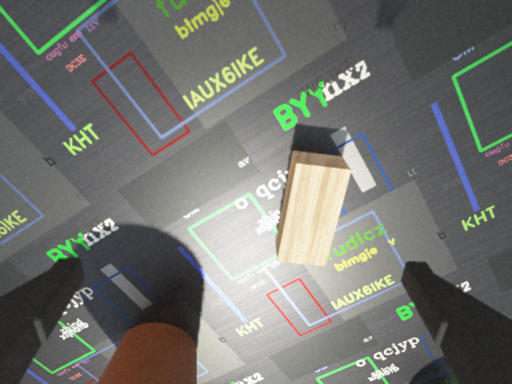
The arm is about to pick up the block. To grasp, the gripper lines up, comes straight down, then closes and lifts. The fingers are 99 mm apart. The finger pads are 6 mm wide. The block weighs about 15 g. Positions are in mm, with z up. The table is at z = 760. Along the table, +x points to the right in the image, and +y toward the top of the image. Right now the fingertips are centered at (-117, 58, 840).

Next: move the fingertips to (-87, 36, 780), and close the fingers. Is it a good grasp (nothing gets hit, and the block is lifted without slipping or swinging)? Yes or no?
No
